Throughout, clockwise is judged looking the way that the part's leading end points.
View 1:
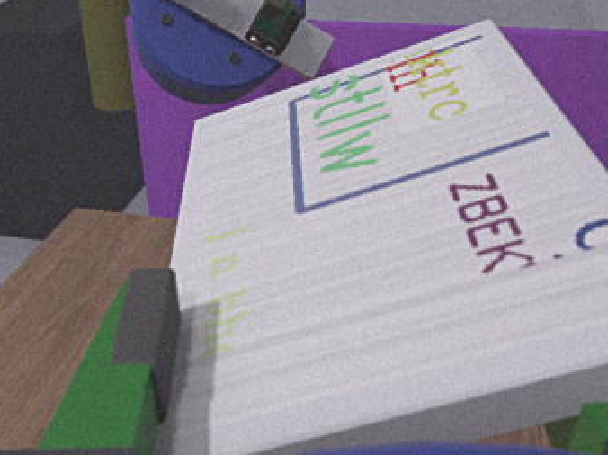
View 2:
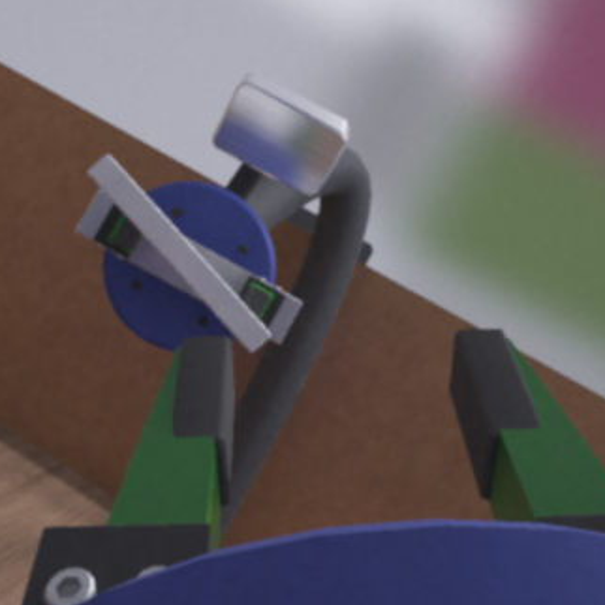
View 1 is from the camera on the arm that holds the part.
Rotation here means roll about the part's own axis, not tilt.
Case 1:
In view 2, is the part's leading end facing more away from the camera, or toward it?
Toward
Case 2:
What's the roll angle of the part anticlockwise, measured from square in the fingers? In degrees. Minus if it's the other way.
18.7
